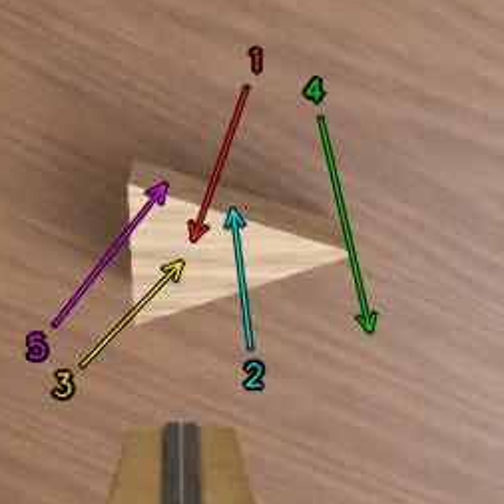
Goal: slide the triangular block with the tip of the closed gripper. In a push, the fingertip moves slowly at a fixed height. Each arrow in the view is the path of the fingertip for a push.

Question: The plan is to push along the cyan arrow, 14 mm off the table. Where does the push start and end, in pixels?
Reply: From (250, 348) to (232, 209)

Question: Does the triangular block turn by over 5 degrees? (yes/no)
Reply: yes
